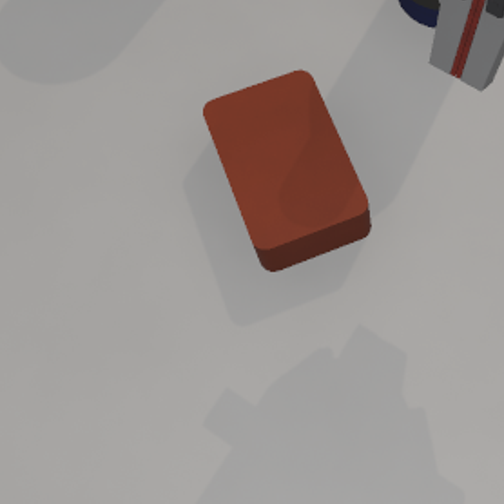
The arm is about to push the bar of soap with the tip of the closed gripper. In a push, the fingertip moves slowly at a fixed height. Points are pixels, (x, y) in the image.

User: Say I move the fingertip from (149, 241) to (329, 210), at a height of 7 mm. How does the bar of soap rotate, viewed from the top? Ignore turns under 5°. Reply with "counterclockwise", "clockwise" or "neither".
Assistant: counterclockwise
